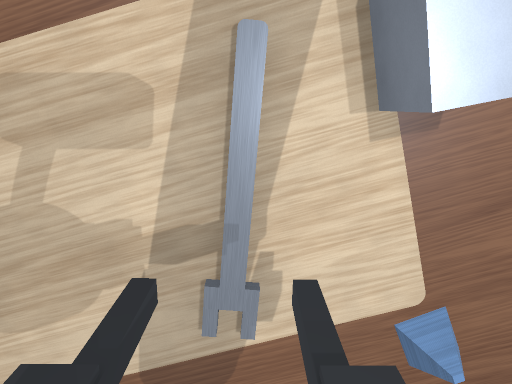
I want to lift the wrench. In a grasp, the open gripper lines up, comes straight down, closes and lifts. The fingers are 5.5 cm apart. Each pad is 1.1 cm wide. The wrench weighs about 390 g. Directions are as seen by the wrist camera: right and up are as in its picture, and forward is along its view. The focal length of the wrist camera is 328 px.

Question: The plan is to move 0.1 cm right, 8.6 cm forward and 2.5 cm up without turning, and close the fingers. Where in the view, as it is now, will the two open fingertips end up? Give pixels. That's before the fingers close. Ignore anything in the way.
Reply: (198, 213) and (279, 214)

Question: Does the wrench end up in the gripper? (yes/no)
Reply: no
